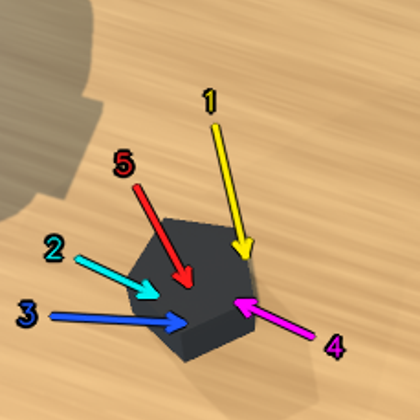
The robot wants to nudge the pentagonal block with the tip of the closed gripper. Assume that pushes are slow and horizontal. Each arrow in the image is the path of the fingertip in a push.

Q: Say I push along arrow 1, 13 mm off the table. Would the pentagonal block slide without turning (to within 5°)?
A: No
